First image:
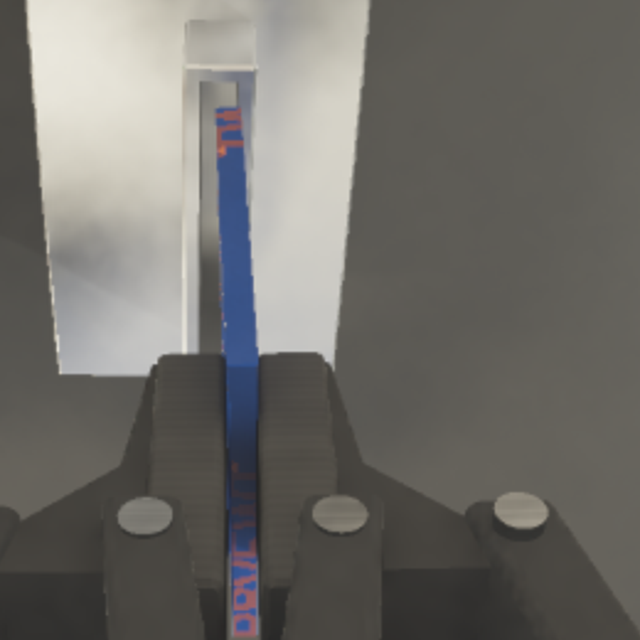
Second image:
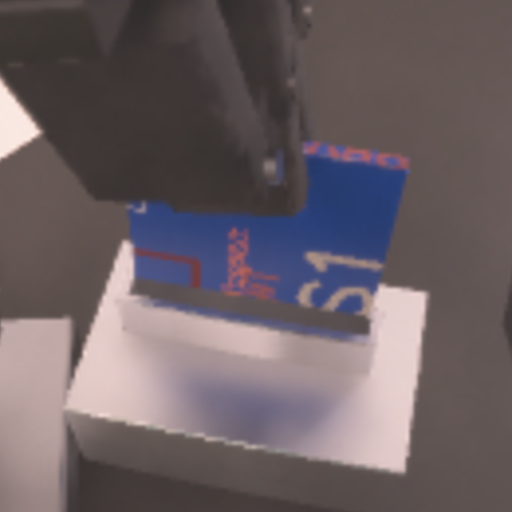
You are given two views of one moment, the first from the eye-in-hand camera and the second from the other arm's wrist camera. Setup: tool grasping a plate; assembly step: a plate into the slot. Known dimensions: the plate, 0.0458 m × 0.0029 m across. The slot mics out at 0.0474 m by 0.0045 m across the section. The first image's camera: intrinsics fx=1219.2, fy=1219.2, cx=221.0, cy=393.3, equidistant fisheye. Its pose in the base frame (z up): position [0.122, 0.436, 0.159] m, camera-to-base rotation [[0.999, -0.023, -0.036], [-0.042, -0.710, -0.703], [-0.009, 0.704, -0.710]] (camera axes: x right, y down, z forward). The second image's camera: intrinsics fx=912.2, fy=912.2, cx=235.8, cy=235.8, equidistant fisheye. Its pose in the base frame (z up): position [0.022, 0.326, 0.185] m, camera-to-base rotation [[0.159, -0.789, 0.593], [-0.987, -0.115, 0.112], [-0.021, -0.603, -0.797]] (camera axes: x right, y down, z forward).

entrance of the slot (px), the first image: (216, 243)
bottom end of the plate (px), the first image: (231, 258)
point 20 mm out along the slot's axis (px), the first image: (214, 350)
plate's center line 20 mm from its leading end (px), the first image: (236, 373)
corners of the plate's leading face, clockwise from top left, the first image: (215, 106), (240, 106), (243, 382), (222, 383)
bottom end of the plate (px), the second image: (252, 291)
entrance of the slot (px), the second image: (248, 305)
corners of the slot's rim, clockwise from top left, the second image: (134, 275), (372, 317), (369, 336), (127, 294)
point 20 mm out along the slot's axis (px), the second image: (247, 243)
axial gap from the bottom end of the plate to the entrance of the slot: 2 mm
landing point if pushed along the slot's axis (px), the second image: (252, 298)
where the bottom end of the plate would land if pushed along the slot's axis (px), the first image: (231, 246)
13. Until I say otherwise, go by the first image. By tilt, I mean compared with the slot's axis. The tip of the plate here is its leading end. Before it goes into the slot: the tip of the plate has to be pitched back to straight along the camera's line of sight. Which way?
Away from the lens
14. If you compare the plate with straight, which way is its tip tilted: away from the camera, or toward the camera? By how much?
Toward the camera, 2 degrees
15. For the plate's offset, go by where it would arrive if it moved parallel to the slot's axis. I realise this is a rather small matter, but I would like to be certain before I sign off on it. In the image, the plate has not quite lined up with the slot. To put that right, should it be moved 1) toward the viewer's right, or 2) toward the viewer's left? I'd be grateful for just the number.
2
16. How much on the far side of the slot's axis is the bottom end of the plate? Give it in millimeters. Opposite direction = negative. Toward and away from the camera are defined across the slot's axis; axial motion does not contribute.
0
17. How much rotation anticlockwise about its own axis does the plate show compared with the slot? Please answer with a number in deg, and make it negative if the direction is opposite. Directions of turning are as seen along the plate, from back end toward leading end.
2
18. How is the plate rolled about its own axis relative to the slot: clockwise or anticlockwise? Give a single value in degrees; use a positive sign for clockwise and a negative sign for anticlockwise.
-2
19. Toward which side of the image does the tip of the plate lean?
Left
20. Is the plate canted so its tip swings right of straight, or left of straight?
Left
